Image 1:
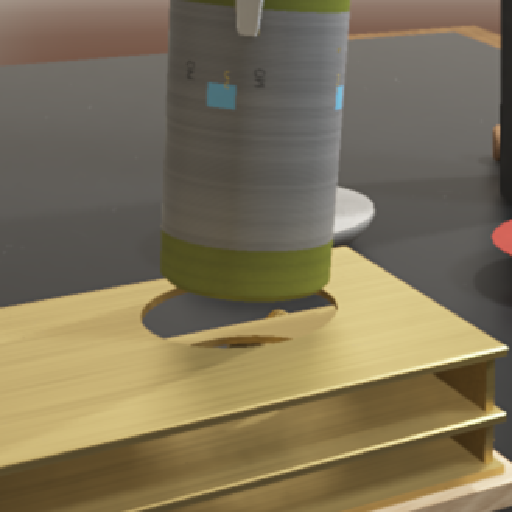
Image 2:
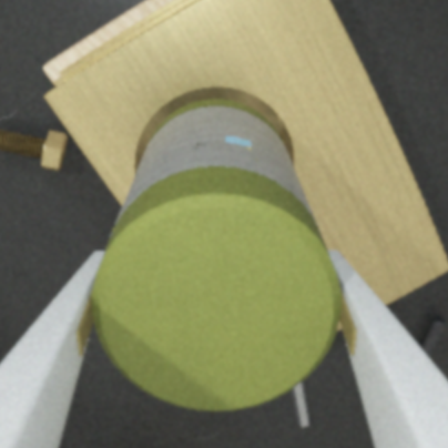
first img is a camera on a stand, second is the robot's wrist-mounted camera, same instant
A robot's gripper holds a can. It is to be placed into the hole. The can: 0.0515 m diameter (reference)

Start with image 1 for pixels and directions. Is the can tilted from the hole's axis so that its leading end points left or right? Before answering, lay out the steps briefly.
Leading end at (245, 279)
50 mm back along its center line: (254, 117)
If it were straight, that would be at (236, 120)
The difference has a component of 17.8 px right
At about 3.43 px/mm, that's 17.8 / 3.43 = 5.2 mm
Its back end leans asin(5.2 / 50) = 6° that way, so its leading end points left
Final answer: left
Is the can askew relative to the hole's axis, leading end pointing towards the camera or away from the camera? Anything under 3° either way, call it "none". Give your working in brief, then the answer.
Leading end at (245, 279)
50 mm back along its center line: (254, 117)
If it were straight, that would be at (236, 120)
The difference has a component of 3.1 px away from the camera
At about 0.78 px/mm, that's 3.1 / 0.78 = 4.0 mm
Its back end leans asin(4.0 / 50) = 5° that way, so its leading end points towards the camera
Final answer: towards
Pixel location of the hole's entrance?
(239, 309)
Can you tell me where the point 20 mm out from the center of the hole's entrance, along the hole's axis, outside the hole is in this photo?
(236, 248)
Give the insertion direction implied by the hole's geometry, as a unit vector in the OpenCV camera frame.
[0.00, 0.93, 0.36]
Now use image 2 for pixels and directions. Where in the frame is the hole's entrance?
(215, 164)
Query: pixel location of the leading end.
(216, 169)
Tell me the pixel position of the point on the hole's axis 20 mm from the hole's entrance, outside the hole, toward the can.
(220, 186)
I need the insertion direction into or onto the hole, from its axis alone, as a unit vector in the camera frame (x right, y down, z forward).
[-0.08, -0.46, 0.89]
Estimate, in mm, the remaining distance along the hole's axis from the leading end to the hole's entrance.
9.6 mm
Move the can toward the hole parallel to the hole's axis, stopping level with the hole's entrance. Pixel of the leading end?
(213, 159)
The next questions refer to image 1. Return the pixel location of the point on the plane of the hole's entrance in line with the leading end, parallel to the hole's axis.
(247, 308)
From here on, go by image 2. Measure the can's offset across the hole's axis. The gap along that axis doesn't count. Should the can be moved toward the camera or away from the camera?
away from the camera
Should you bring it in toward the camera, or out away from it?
Out away from it
